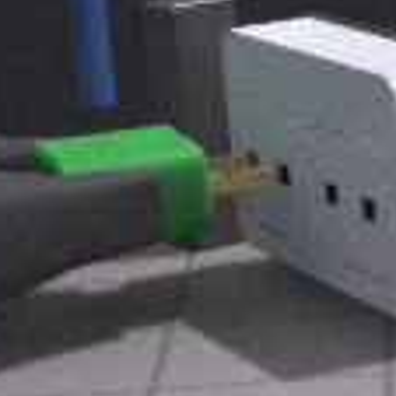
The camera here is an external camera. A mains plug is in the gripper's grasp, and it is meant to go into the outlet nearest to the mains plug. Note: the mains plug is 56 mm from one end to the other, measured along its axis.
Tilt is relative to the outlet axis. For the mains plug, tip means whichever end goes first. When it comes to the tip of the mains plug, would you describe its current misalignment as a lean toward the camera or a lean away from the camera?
Toward

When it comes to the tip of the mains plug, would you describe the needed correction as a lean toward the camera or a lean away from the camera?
Away
